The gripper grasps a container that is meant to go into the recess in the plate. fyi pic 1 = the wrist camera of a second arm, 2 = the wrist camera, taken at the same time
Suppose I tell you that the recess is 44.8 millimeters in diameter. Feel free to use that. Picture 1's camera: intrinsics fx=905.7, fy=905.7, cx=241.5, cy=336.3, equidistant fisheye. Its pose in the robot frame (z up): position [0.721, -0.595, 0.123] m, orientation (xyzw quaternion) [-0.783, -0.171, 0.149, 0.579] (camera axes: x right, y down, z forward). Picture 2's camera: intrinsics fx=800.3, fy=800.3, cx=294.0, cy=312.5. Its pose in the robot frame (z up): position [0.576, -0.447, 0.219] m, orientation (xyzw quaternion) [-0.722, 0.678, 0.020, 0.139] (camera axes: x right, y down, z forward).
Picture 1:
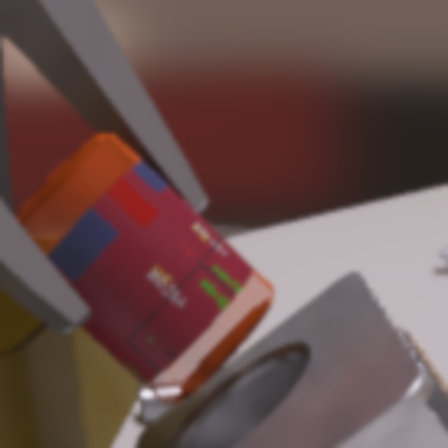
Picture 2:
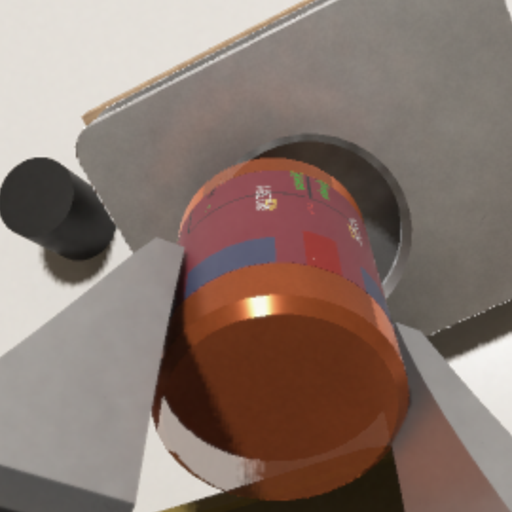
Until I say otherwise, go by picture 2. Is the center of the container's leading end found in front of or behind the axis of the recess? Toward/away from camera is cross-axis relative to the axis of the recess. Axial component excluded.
In front
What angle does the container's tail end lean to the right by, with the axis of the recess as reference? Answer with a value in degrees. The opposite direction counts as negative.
-1
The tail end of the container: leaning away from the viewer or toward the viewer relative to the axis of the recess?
Away
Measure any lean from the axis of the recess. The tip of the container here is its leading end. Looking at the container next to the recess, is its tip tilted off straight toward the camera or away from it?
Its tip is tilted off toward the camera.
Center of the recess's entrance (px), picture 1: (233, 406)
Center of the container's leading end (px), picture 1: (223, 349)
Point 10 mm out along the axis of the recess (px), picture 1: (207, 377)
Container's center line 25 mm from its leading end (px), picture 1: (151, 281)
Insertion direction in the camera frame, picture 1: [0.62, 0.75, 0.23]
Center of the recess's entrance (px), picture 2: (307, 239)
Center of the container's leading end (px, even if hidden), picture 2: (272, 243)
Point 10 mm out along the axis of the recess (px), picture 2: (310, 253)
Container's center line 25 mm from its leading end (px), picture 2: (275, 301)
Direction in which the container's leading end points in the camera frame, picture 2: [-0.04, -0.52, 0.85]
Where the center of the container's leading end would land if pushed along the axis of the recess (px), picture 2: (271, 227)
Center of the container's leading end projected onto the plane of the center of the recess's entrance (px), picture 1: (252, 383)
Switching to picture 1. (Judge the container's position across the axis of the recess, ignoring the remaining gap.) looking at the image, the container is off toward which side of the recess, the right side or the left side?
the right side
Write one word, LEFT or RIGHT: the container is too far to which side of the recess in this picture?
RIGHT
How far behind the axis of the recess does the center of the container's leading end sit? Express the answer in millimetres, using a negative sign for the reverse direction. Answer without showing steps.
4.8
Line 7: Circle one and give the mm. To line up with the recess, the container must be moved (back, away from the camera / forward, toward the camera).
Forward, toward the camera, 4.8 mm
